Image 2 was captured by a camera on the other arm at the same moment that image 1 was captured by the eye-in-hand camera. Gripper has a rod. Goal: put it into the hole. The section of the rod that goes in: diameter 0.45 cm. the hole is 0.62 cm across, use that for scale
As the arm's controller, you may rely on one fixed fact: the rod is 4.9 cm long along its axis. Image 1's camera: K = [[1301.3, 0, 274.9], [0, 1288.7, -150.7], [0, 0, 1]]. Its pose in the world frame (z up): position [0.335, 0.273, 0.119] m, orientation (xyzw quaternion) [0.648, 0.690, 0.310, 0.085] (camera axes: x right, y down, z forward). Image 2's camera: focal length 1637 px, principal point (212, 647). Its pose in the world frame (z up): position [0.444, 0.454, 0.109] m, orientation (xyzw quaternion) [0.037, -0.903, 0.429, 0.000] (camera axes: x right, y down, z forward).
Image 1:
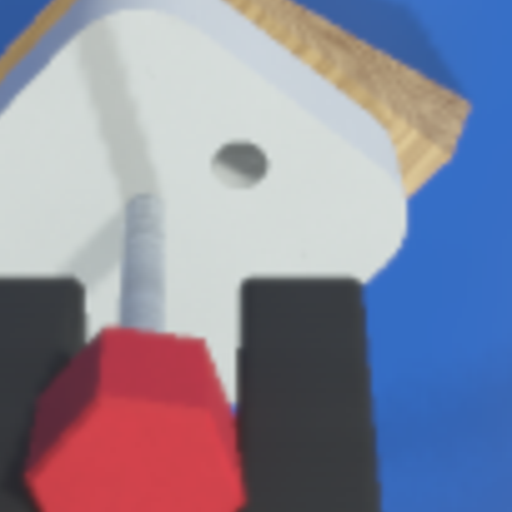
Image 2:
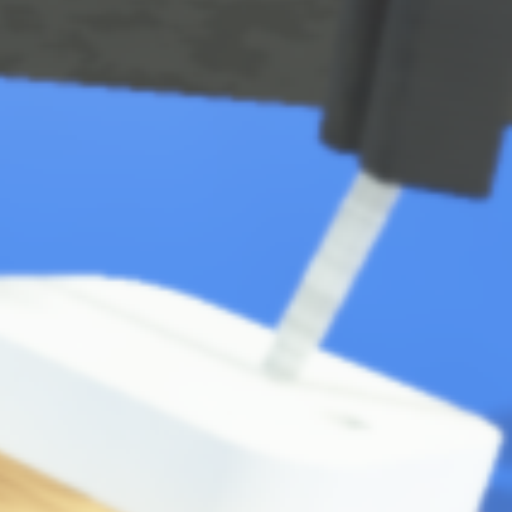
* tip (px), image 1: (145, 211)
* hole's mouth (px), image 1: (239, 165)
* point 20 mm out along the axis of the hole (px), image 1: (239, 285)
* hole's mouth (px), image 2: (341, 419)
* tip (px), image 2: (278, 373)
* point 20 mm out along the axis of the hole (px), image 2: (401, 218)
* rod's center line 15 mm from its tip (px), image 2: (347, 243)
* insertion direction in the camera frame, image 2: [-0.25, 0.89, 0.38]
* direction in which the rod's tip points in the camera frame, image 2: [-0.45, 0.81, 0.39]
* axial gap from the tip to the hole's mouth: 1 mm
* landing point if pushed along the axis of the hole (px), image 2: (276, 379)
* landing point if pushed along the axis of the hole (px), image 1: (145, 208)
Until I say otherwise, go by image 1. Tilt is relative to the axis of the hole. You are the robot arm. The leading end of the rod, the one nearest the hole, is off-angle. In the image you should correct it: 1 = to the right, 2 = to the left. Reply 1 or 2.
1
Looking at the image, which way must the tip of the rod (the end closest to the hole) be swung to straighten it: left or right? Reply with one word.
right
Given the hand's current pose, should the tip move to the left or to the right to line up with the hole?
right
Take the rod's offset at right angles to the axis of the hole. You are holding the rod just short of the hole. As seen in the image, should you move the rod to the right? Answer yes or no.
Yes
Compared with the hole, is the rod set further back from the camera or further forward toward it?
Further back
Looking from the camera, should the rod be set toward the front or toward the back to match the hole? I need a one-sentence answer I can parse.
It should be set toward the front.
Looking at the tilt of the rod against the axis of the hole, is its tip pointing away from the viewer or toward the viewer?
away
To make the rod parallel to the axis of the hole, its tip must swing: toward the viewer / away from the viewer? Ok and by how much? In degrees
12° toward
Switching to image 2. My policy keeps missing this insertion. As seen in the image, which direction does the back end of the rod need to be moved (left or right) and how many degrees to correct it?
Left, 12 degrees
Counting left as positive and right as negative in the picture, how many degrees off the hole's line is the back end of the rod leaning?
-12°
